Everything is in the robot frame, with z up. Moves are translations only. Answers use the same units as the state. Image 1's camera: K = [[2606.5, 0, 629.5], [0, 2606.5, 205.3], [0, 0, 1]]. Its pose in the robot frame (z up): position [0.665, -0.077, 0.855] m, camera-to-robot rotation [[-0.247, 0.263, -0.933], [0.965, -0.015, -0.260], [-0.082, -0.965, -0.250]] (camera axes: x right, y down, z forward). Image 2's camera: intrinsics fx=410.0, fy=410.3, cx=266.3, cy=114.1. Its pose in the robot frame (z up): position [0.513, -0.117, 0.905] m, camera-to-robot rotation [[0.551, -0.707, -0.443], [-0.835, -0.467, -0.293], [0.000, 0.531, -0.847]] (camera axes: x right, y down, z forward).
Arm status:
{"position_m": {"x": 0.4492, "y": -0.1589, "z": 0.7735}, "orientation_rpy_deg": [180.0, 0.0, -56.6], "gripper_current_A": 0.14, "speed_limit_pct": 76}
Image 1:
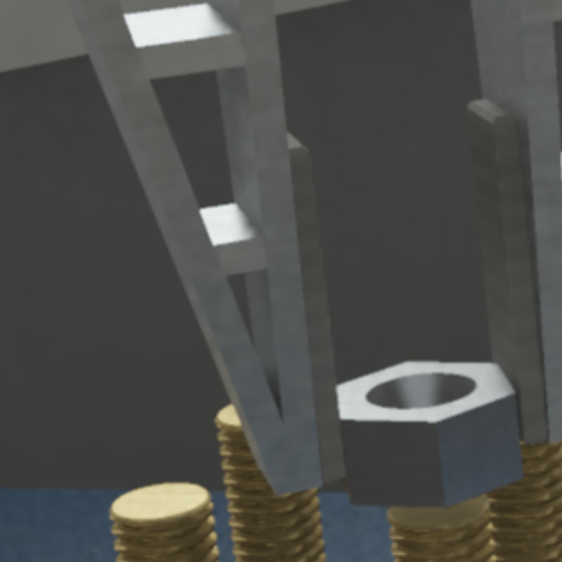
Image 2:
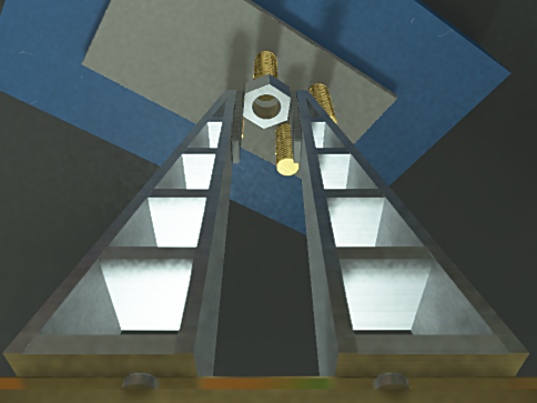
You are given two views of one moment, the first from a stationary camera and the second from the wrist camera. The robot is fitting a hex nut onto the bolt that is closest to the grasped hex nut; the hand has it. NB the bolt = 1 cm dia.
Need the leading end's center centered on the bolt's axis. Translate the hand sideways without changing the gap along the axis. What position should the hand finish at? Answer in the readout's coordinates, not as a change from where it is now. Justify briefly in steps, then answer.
Now at {"x": 0.4492, "y": -0.1589, "z": 0.7735}
Move by {"x": 0.0003, "y": 0.0006, "z": 0.0000}
x: 0.4492 + 0.0003 = 0.4495
y: -0.1589 + 0.0006 = -0.1583
z: 0.7735 + 0.0000 = 0.7735
Answer: {"x": 0.4495, "y": -0.1583, "z": 0.7735}
